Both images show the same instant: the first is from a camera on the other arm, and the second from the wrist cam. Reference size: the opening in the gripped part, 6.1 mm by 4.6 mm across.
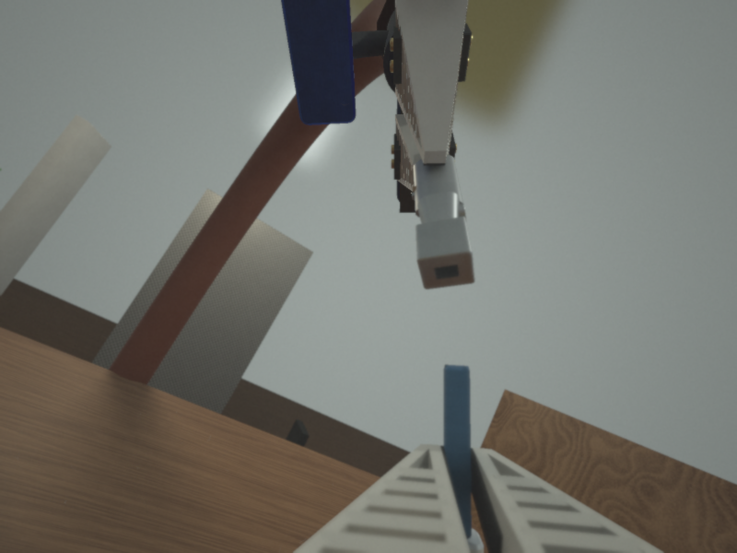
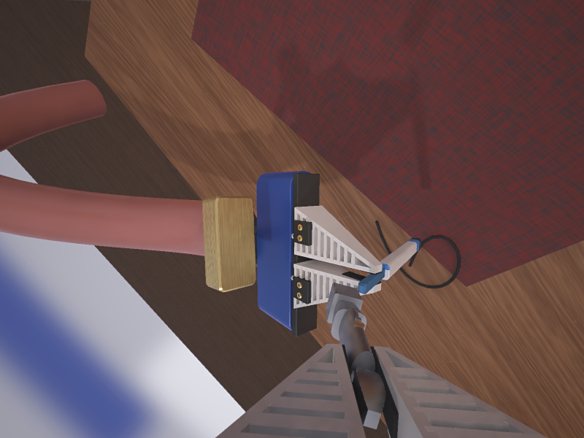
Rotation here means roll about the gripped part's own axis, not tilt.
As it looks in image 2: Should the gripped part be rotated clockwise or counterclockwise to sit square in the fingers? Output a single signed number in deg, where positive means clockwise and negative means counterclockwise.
-13
